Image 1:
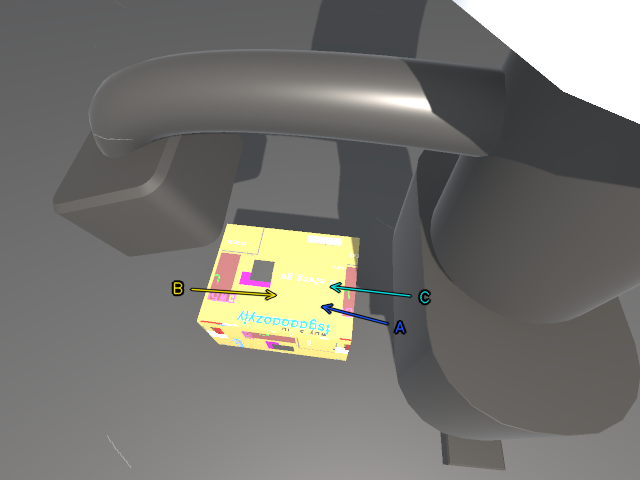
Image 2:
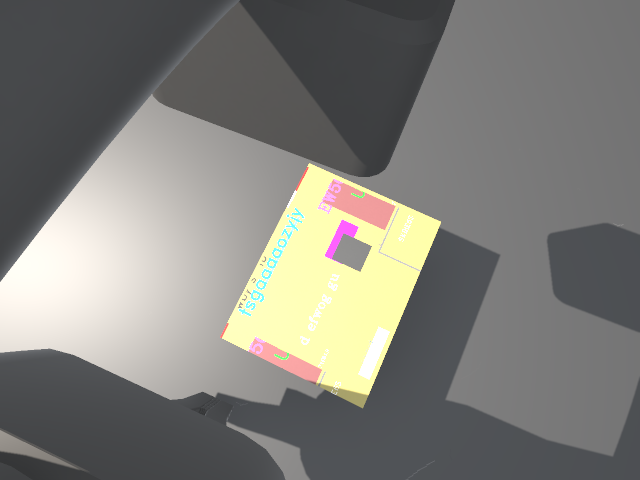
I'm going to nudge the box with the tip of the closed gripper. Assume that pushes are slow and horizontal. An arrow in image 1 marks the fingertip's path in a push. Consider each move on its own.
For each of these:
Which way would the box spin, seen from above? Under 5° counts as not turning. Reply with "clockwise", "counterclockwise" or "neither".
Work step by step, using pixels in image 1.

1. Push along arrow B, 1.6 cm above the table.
Center of mass: (287, 292)
Path: (191, 289) to (274, 295)
The line of the push goes through the center of mass.
That leaves almost no lever to turn it.
Answer: neither

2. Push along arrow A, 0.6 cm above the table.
Center of mass: (287, 292)
Path: (387, 323) to (323, 306)
Looking along the push, its line passes 0.3 cm right of the center of mass.
That leaves almost no lever to turn it.
Answer: neither
